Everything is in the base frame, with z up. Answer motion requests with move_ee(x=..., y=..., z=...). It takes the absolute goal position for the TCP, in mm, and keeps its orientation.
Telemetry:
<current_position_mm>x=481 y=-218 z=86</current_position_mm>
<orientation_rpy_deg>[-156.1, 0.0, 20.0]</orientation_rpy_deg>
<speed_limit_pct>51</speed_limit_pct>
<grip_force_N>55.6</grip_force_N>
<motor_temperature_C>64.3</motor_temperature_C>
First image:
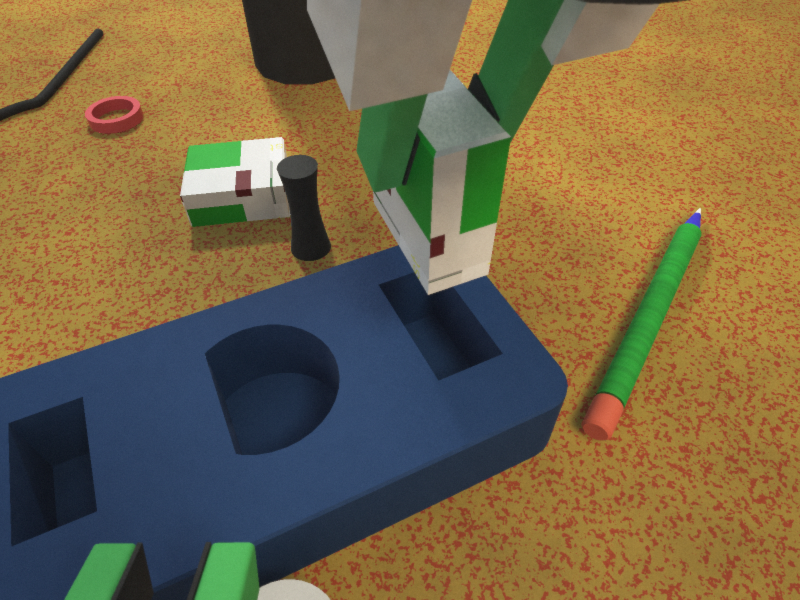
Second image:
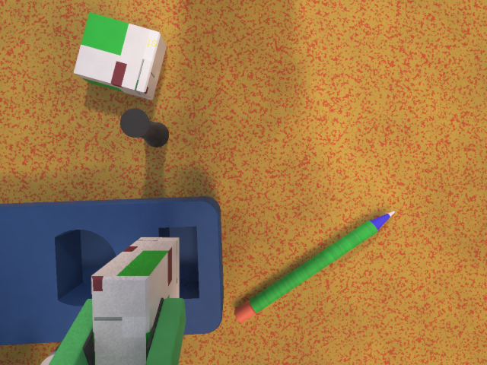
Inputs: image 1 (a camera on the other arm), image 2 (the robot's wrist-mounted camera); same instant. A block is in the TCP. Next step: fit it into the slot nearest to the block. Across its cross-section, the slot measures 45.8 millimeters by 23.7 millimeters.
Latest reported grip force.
55.6 N
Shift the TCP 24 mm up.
move_ee(x=481, y=-218, z=110)
